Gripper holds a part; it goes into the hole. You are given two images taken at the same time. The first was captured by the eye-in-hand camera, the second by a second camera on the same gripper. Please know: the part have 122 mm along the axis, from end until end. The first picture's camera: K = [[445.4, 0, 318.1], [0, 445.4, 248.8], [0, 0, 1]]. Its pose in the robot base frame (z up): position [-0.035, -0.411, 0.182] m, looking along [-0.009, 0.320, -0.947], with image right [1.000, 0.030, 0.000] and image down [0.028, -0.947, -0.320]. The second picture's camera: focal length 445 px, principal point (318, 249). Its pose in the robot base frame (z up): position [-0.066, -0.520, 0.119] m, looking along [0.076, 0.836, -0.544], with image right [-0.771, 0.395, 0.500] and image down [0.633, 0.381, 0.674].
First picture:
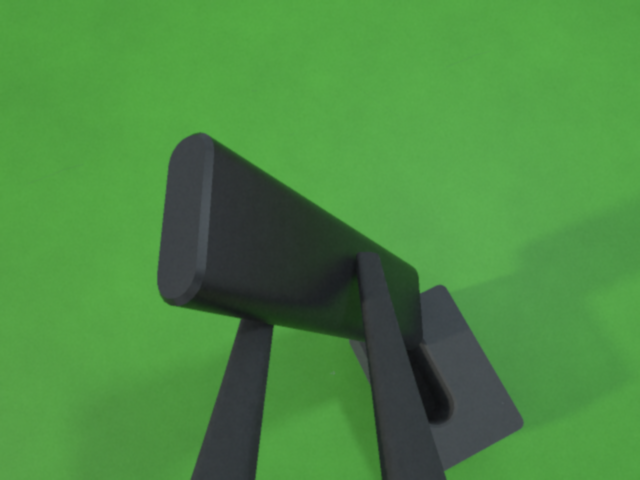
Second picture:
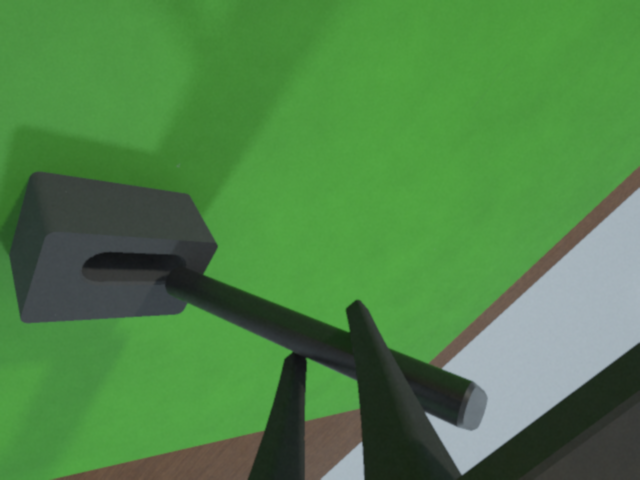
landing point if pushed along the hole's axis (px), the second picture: (192, 283)
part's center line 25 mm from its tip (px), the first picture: (382, 296)
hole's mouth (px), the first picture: (420, 376)
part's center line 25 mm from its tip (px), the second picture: (236, 306)
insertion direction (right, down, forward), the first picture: [0.00, 0.32, 0.95]
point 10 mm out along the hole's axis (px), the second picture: (144, 288)
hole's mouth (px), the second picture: (136, 269)
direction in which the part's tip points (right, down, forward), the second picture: [-0.81, -0.24, 0.54]
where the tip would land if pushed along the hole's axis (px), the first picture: (405, 307)
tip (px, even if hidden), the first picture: (406, 306)
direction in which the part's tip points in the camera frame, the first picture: [0.52, 0.25, 0.82]
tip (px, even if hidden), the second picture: (195, 289)

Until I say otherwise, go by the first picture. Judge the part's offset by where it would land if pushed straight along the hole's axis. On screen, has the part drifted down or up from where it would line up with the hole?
Up

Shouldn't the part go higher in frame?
No

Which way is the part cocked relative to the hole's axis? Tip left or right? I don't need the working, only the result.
right

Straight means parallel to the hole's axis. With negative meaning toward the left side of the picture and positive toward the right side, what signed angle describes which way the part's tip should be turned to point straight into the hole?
-31°

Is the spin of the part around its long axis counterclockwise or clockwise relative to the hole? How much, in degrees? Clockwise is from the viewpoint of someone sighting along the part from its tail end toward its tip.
26 deg clockwise
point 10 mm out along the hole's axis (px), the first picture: (426, 375)

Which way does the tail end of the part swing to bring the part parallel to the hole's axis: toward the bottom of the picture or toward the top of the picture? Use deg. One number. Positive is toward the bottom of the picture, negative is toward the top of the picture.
-1

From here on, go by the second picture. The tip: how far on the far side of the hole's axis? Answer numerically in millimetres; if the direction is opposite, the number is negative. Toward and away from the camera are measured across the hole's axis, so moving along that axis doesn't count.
22.4

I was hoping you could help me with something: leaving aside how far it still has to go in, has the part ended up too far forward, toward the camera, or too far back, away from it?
back
